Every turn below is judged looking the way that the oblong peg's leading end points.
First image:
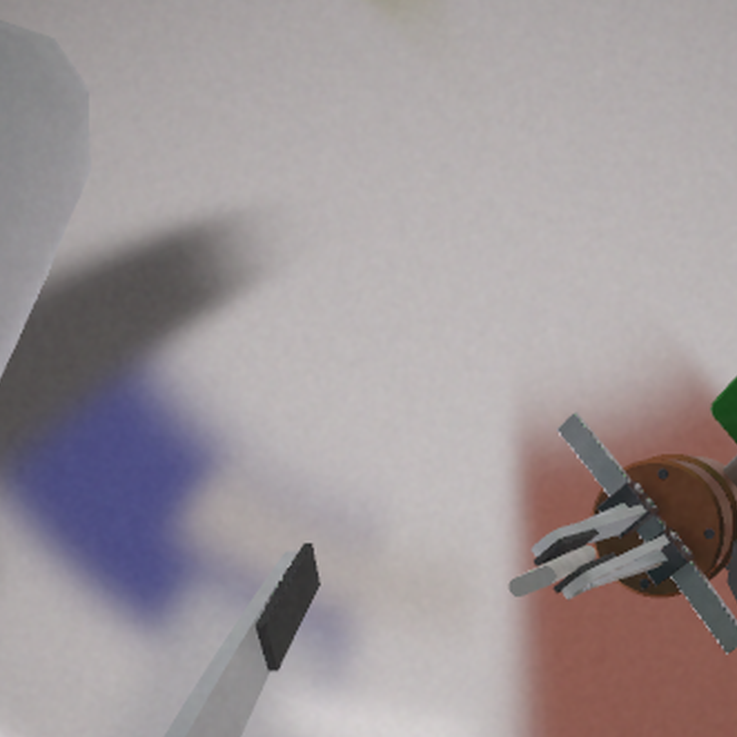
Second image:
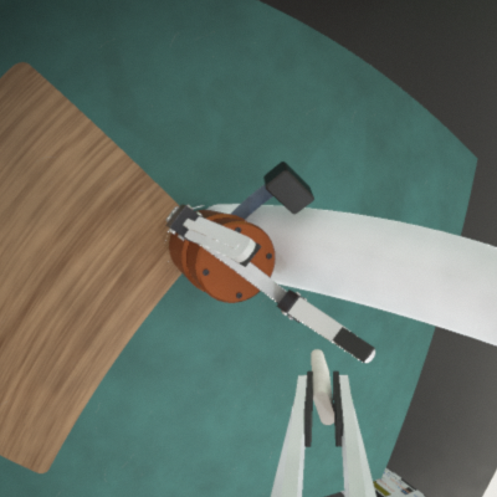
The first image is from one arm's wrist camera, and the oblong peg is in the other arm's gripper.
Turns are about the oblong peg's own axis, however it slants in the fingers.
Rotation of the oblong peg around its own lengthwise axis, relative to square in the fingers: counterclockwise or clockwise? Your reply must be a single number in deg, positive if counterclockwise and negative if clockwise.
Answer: +16
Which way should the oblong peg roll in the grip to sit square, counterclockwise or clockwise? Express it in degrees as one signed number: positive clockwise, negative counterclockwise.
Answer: +16
